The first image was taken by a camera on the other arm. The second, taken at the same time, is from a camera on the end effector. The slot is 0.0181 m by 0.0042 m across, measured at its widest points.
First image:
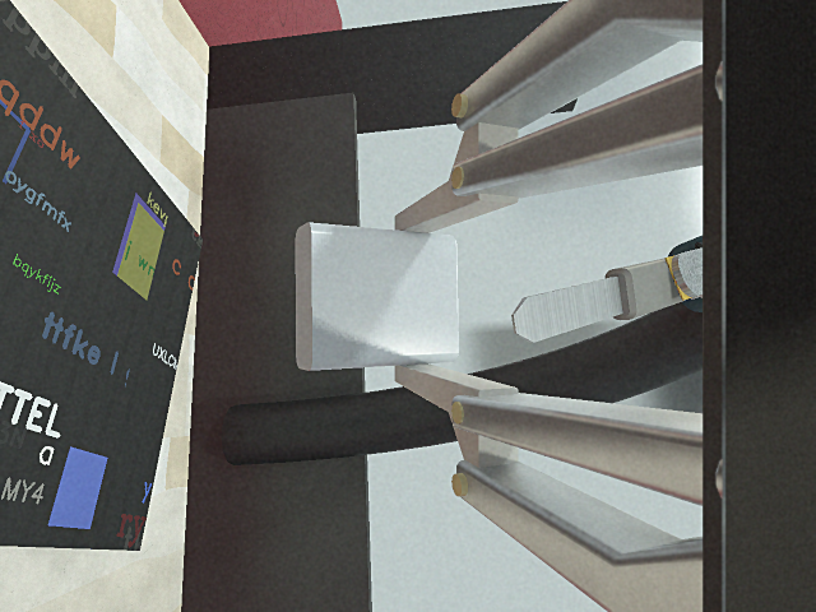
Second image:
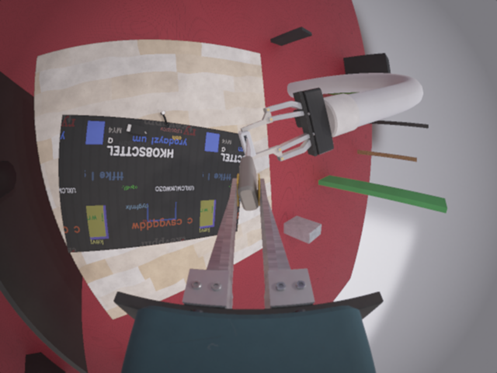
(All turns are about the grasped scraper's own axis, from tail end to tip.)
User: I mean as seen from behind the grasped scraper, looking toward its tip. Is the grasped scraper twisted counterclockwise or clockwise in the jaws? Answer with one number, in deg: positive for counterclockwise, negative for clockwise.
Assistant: +14

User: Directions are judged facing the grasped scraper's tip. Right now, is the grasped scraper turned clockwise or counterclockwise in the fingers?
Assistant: Clockwise

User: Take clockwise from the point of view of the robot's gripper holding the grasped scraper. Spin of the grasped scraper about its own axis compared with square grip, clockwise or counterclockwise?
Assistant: Counterclockwise

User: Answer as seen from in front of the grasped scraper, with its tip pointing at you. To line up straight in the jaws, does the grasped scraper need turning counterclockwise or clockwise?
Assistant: Counterclockwise
